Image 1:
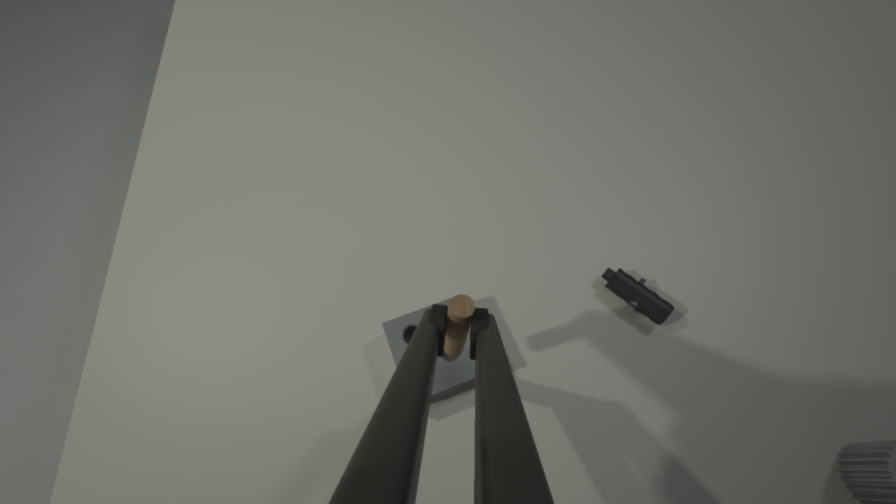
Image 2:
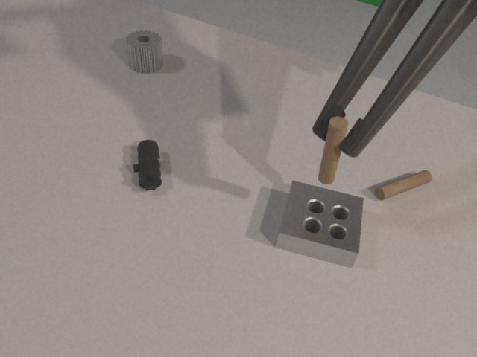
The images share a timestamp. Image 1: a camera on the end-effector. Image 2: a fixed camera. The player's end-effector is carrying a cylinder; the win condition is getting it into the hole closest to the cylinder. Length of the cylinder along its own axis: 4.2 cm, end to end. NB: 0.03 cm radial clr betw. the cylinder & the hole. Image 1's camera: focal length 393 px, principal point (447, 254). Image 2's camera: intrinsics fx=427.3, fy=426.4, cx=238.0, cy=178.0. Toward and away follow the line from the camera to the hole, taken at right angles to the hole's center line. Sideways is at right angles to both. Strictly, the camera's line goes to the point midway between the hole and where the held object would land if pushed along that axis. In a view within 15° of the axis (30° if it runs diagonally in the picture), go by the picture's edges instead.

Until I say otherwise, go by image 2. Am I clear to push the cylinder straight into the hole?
No. Tilt the cylinder's top 3.5° to the right and 3.4° away from the viewer, pivoting on its tip. Shift the cylinder 0.0038 m toward the viewer. Then guide it straight in.
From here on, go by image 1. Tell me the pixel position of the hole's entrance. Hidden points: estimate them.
(450, 350)
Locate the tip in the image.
(453, 346)
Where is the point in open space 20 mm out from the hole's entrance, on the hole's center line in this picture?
(451, 338)
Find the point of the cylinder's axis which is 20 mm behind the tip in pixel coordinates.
(457, 329)
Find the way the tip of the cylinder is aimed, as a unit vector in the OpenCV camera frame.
[-0.06, 0.54, 0.84]
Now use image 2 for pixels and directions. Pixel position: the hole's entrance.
(316, 206)
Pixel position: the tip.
(325, 178)
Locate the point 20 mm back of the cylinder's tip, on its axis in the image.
(331, 153)
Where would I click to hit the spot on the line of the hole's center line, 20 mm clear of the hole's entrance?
(323, 183)
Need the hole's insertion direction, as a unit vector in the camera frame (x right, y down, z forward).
[-0.08, 0.68, 0.73]
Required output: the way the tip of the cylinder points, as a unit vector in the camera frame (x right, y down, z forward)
[0.00, 0.66, 0.76]
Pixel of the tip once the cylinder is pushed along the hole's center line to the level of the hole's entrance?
(317, 202)
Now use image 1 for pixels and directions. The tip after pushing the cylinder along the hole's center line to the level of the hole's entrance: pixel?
(452, 358)
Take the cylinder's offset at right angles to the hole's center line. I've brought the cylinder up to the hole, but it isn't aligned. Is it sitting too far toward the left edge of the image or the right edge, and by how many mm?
The right edge, 0.9 mm
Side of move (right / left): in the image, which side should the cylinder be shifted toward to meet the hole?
Left
